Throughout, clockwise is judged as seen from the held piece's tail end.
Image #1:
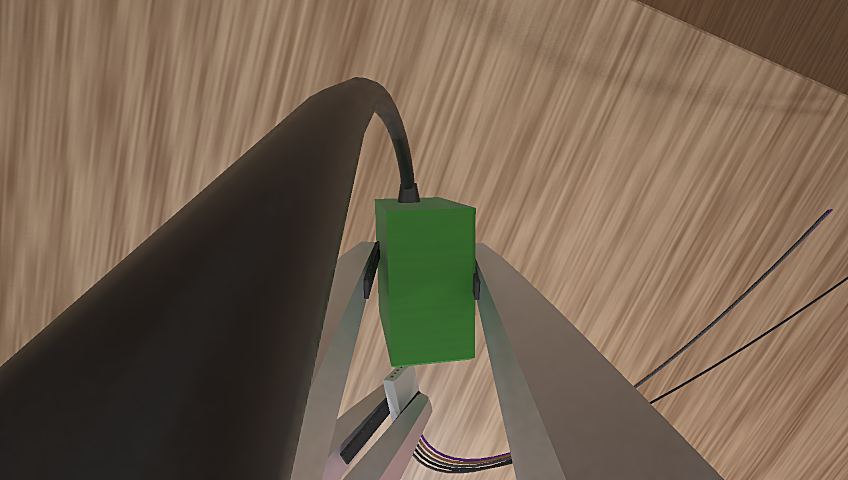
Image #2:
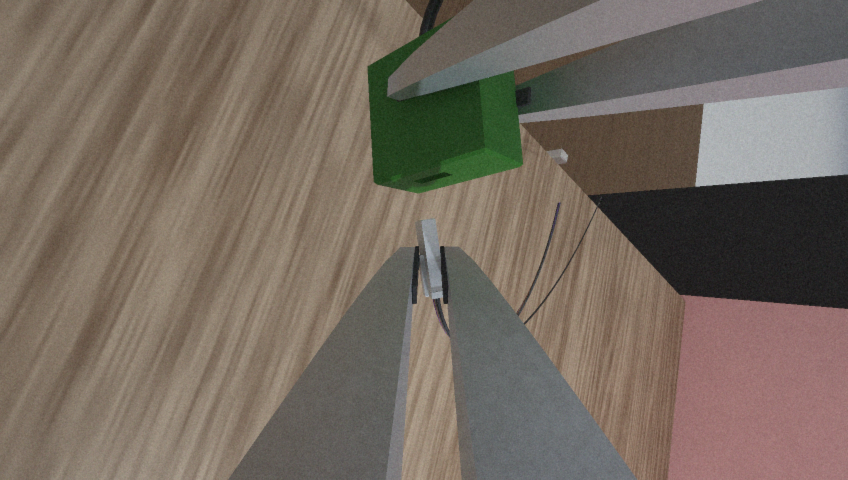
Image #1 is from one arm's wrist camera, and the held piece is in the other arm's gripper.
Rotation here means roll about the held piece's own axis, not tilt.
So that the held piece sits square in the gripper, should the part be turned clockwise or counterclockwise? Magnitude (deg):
counterclockwise, 11°

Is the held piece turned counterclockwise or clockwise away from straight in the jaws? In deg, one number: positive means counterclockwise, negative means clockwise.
-11
